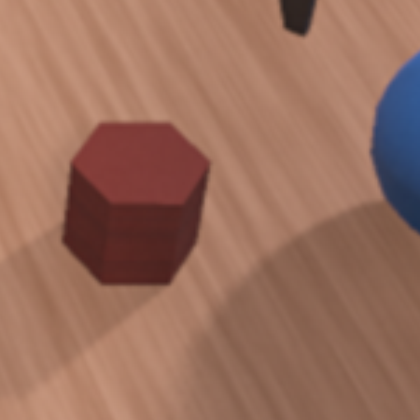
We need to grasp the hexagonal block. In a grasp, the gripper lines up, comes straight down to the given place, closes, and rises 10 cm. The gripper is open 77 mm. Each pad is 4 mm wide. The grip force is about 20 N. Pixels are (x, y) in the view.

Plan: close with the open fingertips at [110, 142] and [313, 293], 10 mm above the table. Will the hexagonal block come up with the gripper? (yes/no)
no
